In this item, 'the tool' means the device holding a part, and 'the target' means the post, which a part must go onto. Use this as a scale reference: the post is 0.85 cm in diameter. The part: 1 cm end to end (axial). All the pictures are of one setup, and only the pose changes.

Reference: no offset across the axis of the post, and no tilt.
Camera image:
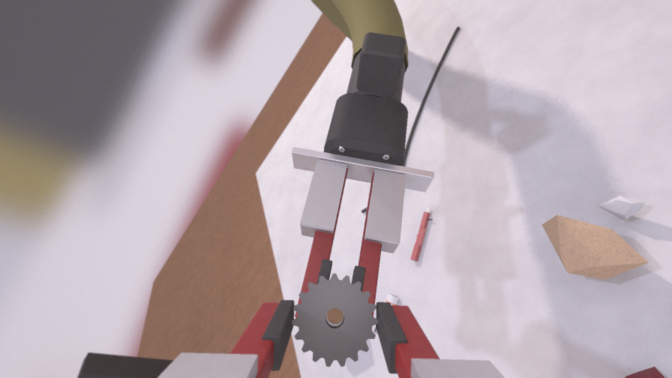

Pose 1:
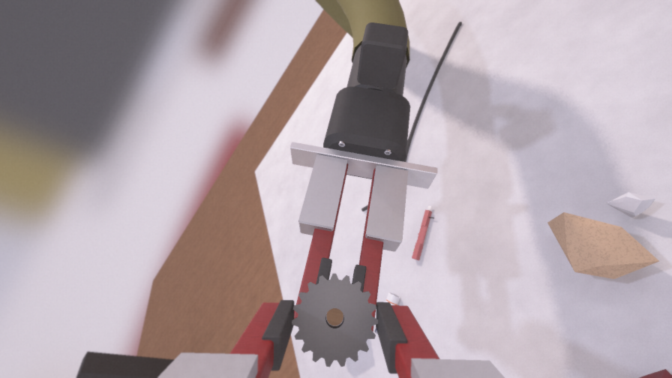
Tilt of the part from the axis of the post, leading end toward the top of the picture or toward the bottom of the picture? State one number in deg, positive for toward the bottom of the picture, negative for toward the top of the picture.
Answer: 0
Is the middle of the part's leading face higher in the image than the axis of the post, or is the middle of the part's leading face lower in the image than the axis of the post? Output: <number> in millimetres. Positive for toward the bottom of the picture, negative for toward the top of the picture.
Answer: 0
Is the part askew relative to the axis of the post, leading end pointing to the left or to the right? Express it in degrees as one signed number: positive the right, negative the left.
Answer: 0
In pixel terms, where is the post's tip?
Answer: (334, 316)
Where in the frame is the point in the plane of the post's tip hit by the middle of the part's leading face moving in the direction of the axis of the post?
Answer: (334, 316)

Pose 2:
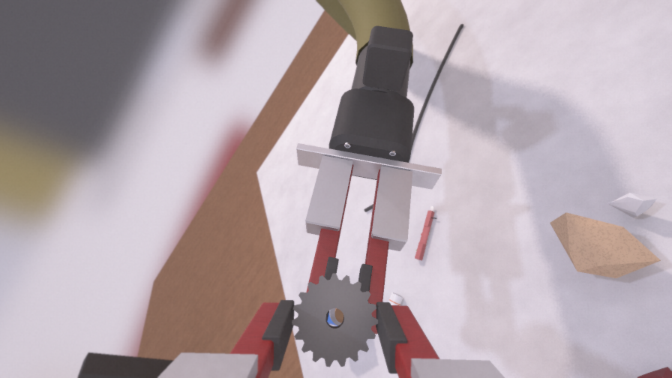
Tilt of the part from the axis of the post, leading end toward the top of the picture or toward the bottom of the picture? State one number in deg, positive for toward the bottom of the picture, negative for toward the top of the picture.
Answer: 0
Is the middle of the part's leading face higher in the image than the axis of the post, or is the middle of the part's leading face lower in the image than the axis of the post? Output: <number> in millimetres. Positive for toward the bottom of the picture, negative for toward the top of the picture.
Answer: 1
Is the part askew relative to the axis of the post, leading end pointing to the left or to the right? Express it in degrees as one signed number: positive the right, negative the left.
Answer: 0
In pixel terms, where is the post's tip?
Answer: (343, 314)
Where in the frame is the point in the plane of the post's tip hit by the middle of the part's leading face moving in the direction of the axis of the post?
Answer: (334, 315)

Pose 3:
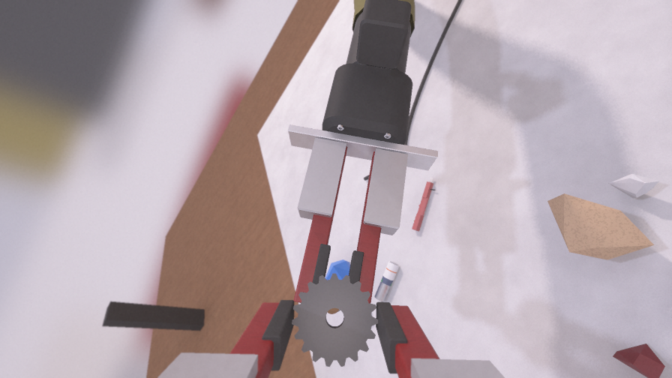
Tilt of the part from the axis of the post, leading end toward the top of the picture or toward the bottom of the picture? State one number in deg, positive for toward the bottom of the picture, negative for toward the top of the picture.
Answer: 9
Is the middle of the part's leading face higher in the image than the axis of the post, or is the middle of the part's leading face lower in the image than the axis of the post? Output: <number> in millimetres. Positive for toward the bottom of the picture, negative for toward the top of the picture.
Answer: 3
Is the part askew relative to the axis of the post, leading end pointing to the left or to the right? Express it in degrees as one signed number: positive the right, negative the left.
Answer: 0
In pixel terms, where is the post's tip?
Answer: (331, 305)
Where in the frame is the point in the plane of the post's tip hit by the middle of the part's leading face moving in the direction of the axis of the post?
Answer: (335, 312)

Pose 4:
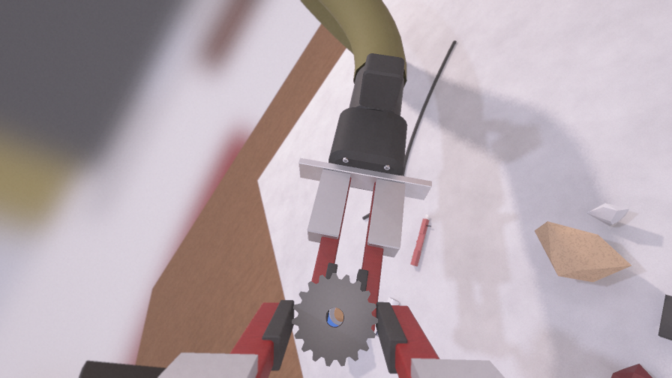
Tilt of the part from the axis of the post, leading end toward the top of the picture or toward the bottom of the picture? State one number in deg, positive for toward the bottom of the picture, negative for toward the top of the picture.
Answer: 2
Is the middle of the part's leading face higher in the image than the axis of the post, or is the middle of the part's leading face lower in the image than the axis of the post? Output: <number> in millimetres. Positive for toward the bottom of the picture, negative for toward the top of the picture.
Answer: 0
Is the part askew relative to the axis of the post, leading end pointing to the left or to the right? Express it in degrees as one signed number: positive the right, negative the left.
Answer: 0
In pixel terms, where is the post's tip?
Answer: (341, 313)
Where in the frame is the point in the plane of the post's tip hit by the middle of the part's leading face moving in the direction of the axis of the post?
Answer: (334, 314)

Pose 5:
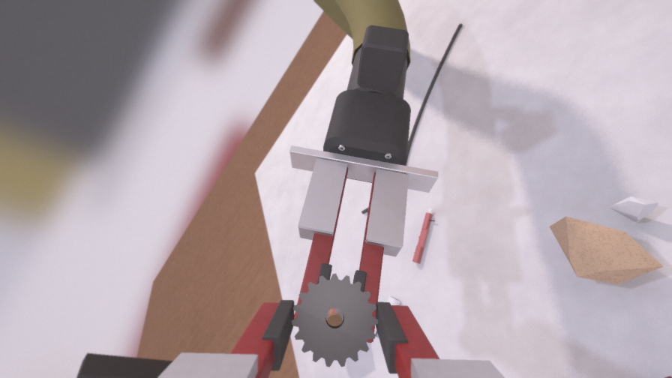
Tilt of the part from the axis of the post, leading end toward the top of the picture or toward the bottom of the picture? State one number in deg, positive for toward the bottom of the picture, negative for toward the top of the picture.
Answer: 0
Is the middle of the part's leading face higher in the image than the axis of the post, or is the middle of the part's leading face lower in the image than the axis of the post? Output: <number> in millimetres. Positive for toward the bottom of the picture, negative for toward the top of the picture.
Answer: -3
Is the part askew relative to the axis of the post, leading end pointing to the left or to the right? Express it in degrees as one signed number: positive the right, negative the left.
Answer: -1
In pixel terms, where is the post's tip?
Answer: (334, 324)
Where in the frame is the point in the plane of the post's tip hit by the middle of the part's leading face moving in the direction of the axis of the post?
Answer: (334, 316)

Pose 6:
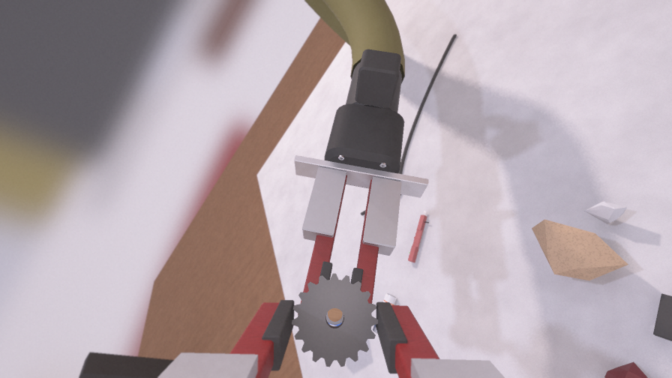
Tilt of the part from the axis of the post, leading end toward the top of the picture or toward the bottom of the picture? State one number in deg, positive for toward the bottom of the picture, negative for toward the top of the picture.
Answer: 0
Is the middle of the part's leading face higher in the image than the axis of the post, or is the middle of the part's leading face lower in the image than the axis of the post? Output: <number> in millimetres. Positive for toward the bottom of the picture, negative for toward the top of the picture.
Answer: 0
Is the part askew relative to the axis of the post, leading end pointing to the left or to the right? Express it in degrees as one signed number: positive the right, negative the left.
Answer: 0
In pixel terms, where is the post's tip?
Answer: (334, 313)
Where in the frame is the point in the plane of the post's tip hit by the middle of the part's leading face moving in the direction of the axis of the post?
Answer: (335, 313)
